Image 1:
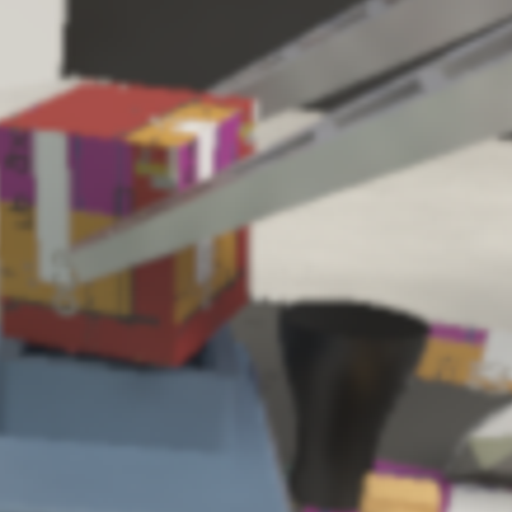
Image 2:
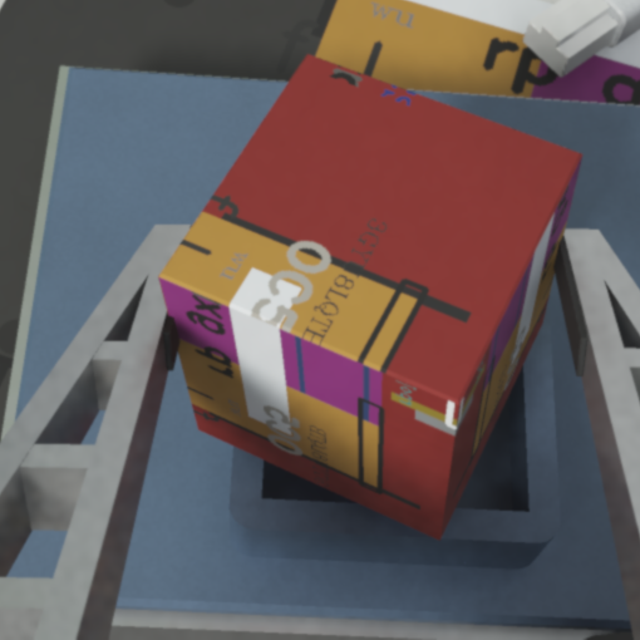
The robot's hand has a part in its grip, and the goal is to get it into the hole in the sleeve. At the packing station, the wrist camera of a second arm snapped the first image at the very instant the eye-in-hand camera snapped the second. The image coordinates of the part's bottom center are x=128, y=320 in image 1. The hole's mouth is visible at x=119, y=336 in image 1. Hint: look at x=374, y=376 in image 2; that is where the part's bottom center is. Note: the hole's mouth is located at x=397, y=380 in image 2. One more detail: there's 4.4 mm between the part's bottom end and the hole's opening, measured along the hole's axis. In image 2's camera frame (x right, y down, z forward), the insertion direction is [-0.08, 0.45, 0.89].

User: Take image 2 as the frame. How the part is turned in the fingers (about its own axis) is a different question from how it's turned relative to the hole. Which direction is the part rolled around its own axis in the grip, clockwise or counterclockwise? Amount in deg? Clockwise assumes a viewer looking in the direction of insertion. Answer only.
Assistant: clockwise, 25°
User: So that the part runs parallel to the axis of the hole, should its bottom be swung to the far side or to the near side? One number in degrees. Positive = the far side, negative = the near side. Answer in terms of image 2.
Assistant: 3
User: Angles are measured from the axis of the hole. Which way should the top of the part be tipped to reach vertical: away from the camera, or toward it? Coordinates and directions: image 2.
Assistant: toward
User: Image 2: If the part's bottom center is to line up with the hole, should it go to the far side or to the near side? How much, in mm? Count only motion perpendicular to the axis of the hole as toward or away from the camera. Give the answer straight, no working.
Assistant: far side, 2 mm
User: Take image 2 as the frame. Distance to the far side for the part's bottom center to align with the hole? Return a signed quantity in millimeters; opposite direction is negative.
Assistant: 2
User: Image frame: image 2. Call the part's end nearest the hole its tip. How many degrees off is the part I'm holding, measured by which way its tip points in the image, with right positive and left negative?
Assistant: 7°
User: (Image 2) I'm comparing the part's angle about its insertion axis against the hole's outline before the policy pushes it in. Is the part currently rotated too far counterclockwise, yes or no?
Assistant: No.
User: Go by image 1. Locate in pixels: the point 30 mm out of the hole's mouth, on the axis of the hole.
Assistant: x=131, y=183
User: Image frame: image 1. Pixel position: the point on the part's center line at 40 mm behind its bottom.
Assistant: x=126, y=112
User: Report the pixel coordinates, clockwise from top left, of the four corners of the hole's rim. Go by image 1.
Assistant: x=31, y=304, x=209, y=318, x=217, y=371, x=18, y=355
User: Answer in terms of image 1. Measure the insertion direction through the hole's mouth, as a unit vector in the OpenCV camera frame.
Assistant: [-0.08, 0.92, 0.39]
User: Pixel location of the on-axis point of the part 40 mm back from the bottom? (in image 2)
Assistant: x=376, y=213
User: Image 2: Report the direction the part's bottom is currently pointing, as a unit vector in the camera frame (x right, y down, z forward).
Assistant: [0.02, 0.53, 0.85]
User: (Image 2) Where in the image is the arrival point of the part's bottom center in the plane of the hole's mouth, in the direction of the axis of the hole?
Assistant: x=371, y=388
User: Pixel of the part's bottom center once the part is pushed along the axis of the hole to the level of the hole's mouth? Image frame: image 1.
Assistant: x=126, y=342
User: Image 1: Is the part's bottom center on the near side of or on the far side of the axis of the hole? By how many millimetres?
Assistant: near side, 4 mm
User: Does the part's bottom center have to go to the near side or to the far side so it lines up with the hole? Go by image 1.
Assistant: far side
